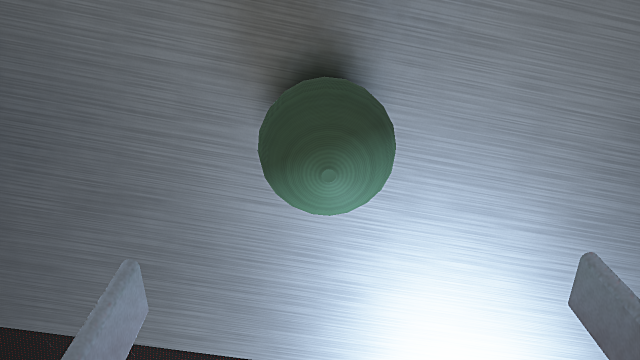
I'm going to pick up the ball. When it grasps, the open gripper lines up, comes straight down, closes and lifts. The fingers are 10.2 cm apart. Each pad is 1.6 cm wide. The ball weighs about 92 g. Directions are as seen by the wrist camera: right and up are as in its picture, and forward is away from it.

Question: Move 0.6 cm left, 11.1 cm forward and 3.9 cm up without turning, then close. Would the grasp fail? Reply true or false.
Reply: false

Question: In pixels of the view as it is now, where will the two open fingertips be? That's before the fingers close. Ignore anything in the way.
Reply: (220, 151) and (434, 148)

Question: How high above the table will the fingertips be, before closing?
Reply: 3.8 cm
